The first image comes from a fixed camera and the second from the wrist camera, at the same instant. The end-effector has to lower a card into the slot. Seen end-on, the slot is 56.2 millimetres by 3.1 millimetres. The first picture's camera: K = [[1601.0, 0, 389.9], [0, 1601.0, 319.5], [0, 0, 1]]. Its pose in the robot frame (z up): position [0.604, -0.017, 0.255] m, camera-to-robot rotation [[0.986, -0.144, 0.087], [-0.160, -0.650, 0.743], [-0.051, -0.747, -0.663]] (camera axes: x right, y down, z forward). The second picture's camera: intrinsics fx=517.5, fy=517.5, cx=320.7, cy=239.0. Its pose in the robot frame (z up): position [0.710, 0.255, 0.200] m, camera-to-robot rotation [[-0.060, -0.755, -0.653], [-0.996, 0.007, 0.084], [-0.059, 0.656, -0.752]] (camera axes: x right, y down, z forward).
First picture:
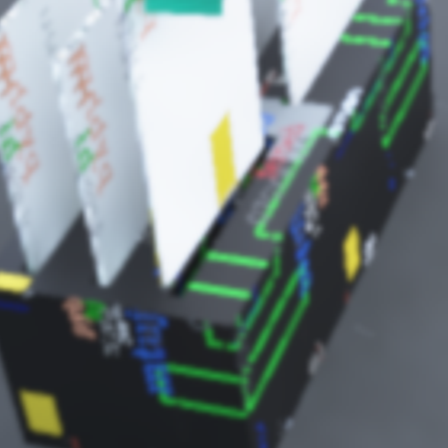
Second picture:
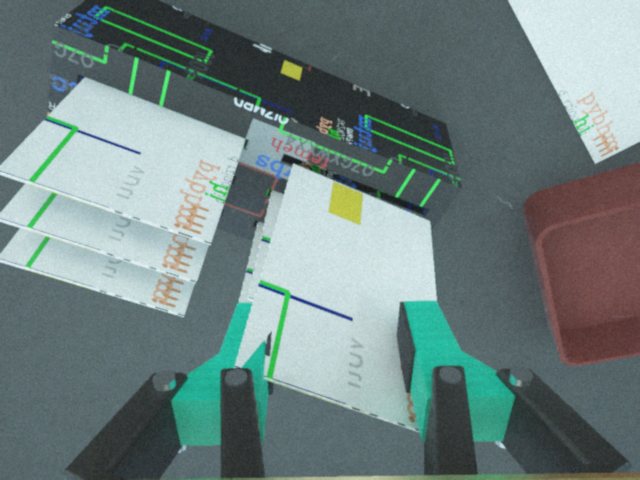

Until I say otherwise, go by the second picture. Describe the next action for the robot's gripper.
Swing the card's rear end 3° right, pivoting on its tip. Shift the card 2.1 mm left and 1.9 mm to the near side. Then slide it straight in.

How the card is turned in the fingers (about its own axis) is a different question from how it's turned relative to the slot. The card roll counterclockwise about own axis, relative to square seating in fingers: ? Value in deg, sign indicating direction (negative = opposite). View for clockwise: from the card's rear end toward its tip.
-23
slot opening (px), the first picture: (224, 210)
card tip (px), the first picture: (215, 212)
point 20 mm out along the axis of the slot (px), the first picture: (213, 133)
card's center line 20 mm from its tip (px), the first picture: (205, 131)
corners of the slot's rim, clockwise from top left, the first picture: (263, 135), (276, 137), (181, 295), (167, 293)
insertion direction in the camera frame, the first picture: [0.05, 0.75, 0.66]
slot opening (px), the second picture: (356, 186)
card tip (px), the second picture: (362, 193)
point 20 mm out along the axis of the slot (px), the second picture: (356, 222)
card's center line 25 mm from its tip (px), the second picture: (359, 238)
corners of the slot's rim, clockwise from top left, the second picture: (284, 155), (428, 210), (423, 216), (281, 162)
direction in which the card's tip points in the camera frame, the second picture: [0.11, -0.64, 0.76]
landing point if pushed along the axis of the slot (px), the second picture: (362, 191)
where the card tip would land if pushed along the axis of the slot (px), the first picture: (216, 218)

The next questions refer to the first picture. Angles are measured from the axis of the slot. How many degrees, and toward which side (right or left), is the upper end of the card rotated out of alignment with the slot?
2° to the right
